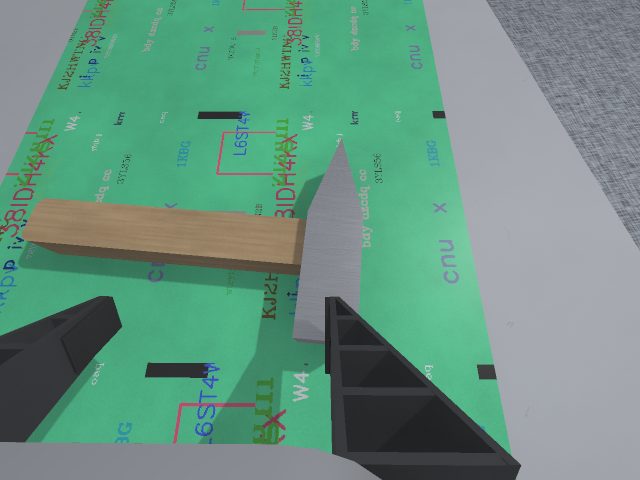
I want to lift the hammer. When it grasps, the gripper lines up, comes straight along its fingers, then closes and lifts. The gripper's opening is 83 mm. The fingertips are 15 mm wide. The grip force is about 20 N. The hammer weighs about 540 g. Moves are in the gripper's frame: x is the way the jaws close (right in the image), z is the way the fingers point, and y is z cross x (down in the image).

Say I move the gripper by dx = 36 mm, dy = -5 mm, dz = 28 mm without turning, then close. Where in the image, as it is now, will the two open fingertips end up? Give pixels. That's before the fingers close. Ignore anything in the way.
(226, 268) and (399, 268)

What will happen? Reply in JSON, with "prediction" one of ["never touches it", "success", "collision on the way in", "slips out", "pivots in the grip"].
{"prediction": "success"}

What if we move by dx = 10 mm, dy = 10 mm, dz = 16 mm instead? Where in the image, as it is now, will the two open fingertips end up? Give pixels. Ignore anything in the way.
(168, 307) and (347, 308)

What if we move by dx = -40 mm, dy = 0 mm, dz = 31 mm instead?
(76, 273) and (243, 273)

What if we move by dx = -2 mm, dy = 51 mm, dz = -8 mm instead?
(131, 417) and (319, 418)
